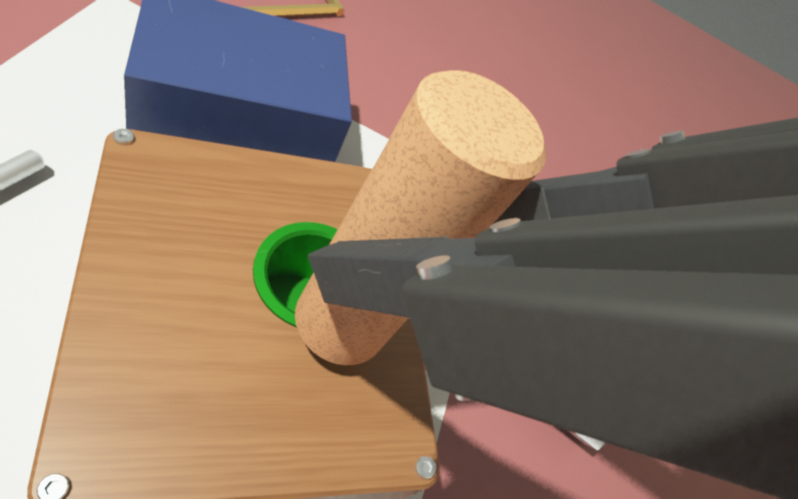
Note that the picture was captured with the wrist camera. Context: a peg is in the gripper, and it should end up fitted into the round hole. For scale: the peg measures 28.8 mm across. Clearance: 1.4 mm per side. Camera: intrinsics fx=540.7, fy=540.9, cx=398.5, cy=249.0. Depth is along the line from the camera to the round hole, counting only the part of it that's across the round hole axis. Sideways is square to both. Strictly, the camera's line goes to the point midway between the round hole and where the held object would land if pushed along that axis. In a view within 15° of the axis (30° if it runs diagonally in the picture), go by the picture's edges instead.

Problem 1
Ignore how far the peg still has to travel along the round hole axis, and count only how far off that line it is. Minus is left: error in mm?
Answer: 14.2 mm
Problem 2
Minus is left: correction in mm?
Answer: -14.2 mm
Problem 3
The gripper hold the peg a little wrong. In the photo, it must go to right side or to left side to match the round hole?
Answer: Left side
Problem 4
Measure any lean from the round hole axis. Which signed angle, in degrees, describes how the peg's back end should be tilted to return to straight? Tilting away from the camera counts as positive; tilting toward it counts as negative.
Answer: -4.6°
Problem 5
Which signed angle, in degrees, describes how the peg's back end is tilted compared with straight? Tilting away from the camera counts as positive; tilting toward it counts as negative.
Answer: +4.6°
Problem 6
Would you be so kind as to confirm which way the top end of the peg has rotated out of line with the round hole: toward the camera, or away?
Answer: Away
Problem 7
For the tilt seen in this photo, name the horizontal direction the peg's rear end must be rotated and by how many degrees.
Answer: Left, 1.6°
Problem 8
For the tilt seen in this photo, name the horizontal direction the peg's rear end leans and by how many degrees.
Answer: Right, 1.6°
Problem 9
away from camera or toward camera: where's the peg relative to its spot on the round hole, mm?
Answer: toward camera, 15.4 mm
